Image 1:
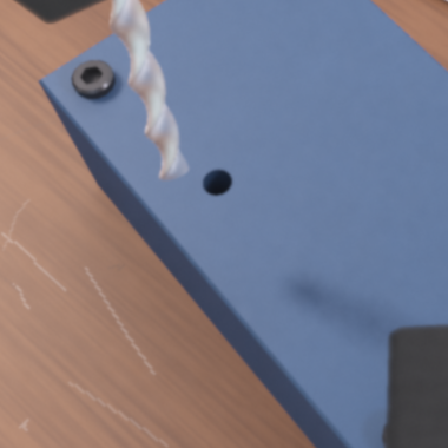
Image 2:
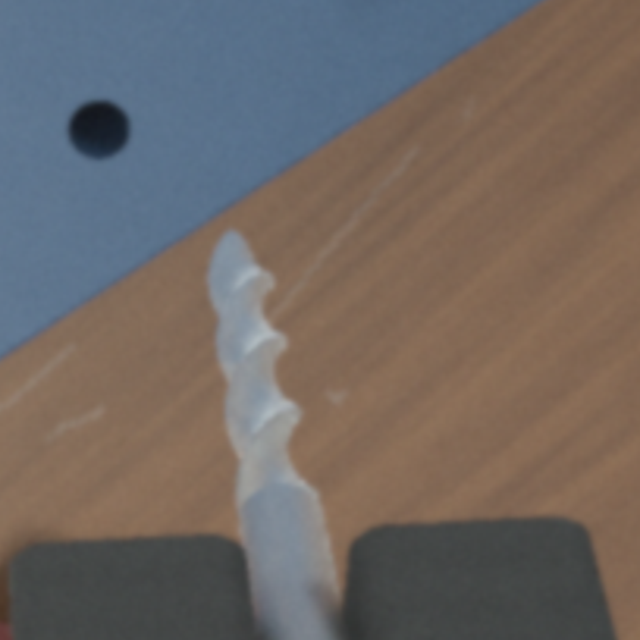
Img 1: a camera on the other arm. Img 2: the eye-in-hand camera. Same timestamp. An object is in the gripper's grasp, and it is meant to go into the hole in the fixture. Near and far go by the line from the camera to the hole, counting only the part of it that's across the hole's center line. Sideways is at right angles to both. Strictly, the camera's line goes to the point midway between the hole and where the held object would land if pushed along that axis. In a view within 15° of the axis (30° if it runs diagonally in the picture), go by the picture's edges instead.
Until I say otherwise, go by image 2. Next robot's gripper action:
Tilt the object's back end 2 degrees to the right and 3 degrees further from the camera, pivoting on its leading end. Move the object 6.1 mm to the left and 3.5 mm nearer to the camera. Then guide it straight in.
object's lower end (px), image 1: [174, 172]
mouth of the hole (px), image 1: [217, 182]
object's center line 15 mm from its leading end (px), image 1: [149, 90]
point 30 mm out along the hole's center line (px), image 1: [164, 38]
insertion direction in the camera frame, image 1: [0.01, 0.48, 0.87]
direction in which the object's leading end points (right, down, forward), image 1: [-0.04, 0.53, 0.85]
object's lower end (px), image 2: [238, 259]
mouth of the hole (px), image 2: [99, 129]
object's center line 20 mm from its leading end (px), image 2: [263, 411]
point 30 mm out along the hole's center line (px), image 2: [128, 343]
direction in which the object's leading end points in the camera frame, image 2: [0.08, -0.33, 0.94]
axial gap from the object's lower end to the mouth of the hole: 14.8 mm
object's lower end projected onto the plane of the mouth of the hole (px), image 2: [212, 163]
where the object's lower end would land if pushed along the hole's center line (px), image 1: [199, 232]
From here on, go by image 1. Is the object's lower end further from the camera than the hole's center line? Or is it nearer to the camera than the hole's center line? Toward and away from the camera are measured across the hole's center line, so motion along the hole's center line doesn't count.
nearer
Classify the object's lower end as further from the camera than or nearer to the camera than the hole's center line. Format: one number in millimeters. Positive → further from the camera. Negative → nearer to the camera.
-5.7
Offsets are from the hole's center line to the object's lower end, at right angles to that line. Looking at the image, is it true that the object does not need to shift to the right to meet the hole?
No
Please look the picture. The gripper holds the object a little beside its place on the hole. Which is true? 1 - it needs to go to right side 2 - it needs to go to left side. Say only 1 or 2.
1
